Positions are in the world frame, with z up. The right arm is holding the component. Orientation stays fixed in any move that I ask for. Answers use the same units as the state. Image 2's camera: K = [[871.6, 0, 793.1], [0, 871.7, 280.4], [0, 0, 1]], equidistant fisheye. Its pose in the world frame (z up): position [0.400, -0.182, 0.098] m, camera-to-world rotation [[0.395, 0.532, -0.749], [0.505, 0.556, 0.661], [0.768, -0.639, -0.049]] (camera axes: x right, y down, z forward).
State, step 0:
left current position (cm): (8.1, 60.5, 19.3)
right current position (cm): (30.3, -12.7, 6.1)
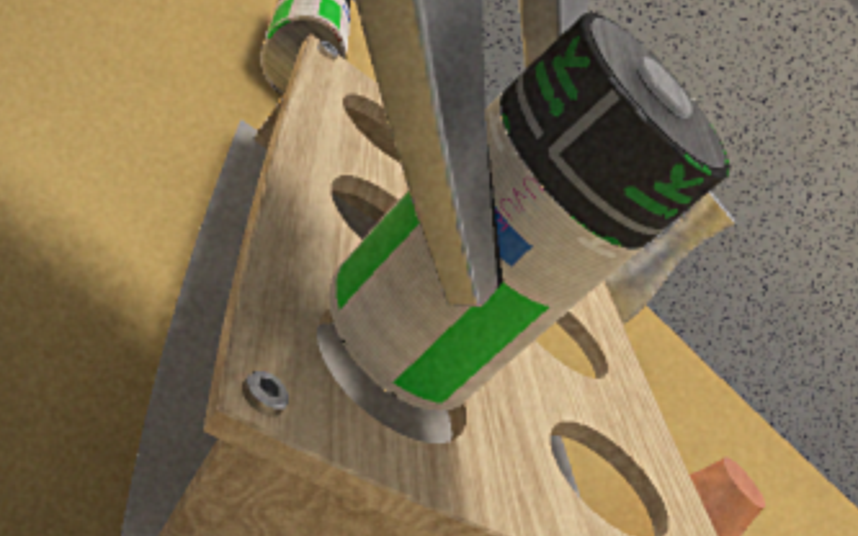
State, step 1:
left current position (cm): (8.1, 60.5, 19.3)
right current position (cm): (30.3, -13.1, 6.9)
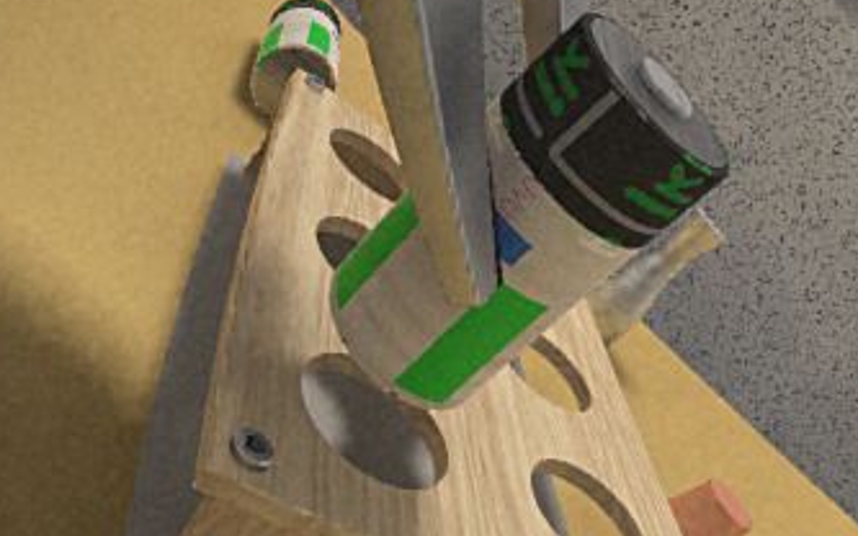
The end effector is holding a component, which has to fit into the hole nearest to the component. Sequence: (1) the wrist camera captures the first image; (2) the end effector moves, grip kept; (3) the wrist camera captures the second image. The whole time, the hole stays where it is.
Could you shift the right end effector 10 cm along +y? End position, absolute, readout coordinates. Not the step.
(30.3, -3.1, 6.9)
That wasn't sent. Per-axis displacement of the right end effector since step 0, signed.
(0.0, -0.4, 0.8)
